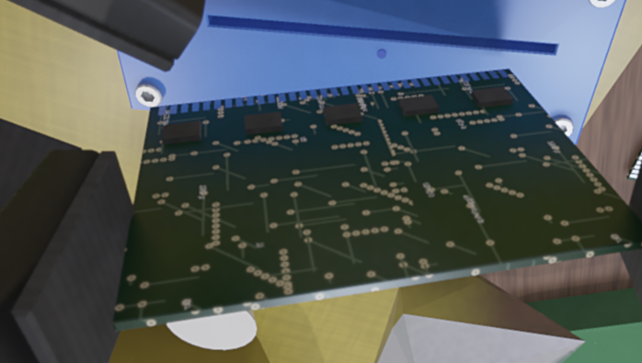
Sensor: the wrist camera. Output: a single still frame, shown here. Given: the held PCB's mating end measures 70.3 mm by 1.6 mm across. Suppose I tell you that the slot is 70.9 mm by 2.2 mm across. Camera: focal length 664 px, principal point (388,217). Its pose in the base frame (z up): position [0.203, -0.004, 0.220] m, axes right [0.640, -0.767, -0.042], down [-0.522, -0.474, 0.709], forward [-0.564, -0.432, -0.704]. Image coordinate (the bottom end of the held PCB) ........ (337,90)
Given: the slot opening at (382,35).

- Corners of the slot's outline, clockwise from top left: (211,16), (553,44), (550,53), (212,25)
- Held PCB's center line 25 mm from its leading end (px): (359,154)
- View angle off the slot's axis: 30 degrees
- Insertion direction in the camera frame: [0.04, -0.71, 0.70]
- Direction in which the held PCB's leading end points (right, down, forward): [-0.20, -0.58, 0.79]
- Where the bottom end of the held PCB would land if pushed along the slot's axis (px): (343,55)

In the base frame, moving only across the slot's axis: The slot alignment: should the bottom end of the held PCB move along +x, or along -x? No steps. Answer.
+x

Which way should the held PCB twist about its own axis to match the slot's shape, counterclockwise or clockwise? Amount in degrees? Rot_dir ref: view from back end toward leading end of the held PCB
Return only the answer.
4 degrees clockwise

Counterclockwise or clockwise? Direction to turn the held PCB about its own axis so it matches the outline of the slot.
Clockwise

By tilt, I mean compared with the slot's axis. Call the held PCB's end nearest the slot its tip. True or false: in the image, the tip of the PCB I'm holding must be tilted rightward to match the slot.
True

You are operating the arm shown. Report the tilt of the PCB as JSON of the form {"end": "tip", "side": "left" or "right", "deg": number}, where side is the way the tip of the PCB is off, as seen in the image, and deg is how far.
{"end": "tip", "side": "left", "deg": 13}

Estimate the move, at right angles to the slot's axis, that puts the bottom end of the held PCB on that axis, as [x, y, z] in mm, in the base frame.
[9.1, -3.3, 0.0]

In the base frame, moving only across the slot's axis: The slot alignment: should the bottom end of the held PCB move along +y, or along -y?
-y

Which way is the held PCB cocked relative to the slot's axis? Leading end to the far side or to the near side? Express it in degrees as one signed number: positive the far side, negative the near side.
11

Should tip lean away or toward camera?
toward

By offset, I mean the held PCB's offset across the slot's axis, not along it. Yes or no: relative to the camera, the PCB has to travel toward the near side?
Yes

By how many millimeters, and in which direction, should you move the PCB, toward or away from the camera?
6 mm toward the camera

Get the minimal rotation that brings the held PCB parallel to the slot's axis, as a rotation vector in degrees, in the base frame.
[-5, -16, 0]
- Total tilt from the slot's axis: 17 degrees
